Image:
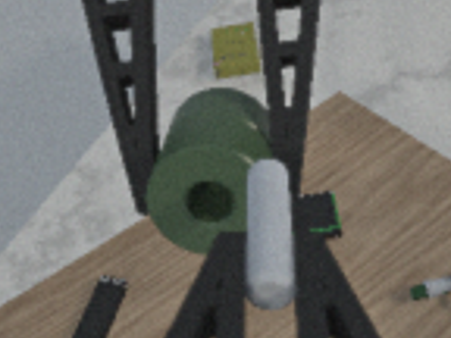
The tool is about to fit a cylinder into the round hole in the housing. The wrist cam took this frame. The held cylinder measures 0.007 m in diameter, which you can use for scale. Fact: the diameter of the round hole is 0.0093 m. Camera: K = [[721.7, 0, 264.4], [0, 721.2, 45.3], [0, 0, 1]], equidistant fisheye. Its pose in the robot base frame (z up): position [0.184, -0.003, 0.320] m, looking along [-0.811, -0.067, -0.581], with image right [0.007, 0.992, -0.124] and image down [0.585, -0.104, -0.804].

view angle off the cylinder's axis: 29.8°
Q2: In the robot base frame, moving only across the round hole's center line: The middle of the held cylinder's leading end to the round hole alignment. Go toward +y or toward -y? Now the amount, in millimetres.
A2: -y, 12 mm
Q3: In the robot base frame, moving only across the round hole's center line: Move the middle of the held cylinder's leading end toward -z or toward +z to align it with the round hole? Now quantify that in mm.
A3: -z, 7 mm
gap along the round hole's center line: 4 mm
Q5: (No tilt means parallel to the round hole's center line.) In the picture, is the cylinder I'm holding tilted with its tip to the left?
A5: Yes
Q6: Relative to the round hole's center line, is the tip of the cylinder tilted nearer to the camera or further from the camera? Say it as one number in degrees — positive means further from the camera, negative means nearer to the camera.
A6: -1.7
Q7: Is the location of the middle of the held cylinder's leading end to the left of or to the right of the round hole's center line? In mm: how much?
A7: right, 10 mm
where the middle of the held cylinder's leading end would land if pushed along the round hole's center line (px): (268, 162)
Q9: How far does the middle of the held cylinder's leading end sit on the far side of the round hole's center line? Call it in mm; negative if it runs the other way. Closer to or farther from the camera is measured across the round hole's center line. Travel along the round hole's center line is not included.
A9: -11
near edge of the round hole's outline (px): (211, 183)
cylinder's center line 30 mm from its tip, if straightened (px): (261, 270)
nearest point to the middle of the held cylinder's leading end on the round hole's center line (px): (207, 215)
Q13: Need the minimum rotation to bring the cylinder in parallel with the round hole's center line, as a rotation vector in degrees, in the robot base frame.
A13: [1, -2, -2]
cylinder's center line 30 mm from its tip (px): (270, 276)
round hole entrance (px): (209, 204)
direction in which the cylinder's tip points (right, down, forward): [-0.01, -0.34, 0.94]
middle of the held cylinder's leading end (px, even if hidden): (267, 173)
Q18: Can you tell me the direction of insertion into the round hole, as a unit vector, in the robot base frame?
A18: [-0.95, 0.00, -0.31]
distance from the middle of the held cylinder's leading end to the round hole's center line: 14 mm
